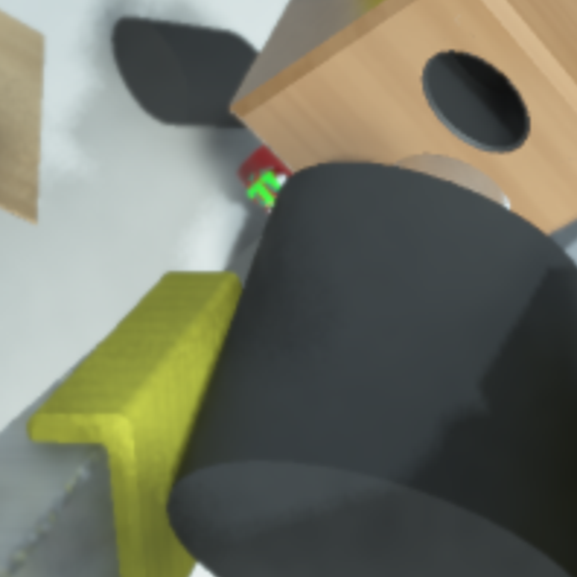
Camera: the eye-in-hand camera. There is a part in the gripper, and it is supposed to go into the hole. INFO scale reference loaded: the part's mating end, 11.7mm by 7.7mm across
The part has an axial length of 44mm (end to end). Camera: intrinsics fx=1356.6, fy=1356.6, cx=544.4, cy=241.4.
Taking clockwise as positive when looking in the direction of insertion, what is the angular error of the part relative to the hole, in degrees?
-24.4°

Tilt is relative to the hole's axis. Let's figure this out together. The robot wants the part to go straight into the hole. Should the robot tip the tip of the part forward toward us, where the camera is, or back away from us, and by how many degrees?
Forward toward us, 5.6 degrees.

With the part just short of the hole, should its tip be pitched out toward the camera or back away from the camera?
Out toward the camera

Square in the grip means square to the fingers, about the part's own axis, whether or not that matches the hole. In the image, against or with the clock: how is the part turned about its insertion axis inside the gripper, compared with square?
with the clock

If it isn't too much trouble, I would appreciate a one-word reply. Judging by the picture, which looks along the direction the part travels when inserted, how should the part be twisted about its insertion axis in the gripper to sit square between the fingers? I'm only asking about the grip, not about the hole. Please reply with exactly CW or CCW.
CCW

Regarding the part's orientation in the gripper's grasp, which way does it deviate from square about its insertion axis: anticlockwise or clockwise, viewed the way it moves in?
Clockwise

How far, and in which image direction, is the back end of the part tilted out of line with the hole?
4.1° to the right

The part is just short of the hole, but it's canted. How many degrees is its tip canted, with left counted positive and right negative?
+4.1°

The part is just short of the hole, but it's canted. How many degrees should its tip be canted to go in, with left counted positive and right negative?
-4.1°
